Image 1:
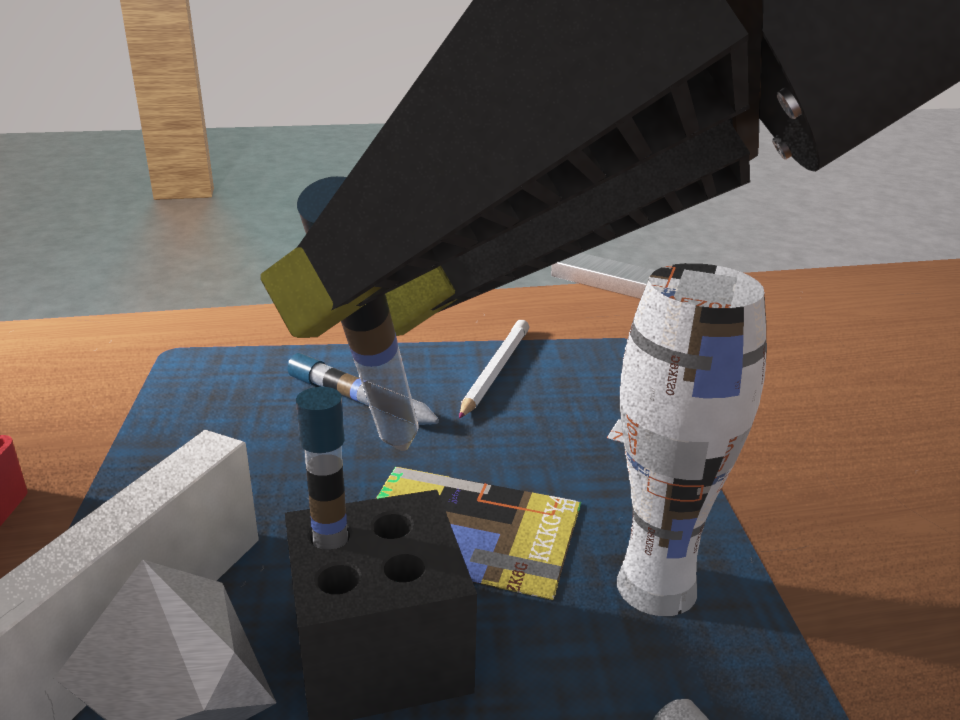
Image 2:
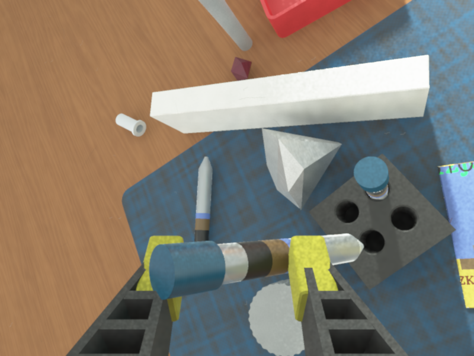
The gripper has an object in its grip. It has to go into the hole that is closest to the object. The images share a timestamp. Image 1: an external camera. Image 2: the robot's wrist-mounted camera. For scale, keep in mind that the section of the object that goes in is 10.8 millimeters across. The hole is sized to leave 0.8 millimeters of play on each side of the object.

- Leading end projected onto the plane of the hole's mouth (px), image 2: (368, 244)
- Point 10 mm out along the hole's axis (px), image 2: (370, 241)
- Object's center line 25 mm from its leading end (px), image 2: (323, 250)
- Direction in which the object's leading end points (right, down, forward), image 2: [0.76, 0.06, 0.64]
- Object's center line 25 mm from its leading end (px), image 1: (388, 395)
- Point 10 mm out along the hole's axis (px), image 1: (403, 540)
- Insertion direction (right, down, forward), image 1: [-0.02, 0.88, 0.48]
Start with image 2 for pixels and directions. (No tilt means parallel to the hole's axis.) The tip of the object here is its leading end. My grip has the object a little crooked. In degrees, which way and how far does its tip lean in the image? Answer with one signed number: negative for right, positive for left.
-25°
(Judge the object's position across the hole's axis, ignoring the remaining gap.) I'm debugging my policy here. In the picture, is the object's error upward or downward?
Downward
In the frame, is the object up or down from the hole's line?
It's down from the line in the frame.
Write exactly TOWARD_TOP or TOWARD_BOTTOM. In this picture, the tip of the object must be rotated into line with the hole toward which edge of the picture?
TOWARD_BOTTOM
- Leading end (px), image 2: (360, 246)
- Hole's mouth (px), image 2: (372, 241)
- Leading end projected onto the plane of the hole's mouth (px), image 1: (406, 571)
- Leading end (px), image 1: (403, 446)
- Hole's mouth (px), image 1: (404, 566)
